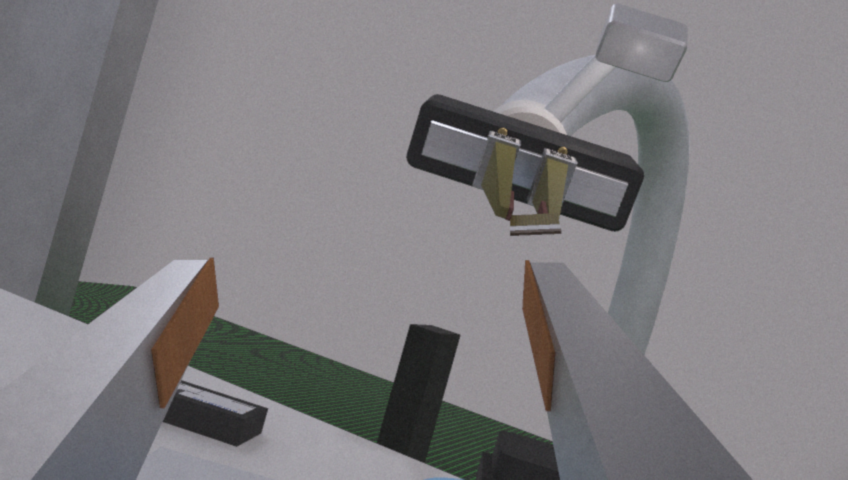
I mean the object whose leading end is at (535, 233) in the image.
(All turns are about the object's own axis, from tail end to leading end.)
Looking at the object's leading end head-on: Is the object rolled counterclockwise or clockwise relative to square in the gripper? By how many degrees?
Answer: Counterclockwise, 21°
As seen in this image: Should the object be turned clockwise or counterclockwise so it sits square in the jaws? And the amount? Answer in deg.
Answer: Clockwise, 21°
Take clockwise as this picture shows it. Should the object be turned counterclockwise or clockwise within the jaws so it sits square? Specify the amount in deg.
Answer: Clockwise, 21°
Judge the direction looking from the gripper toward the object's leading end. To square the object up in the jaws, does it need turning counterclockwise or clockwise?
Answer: Counterclockwise
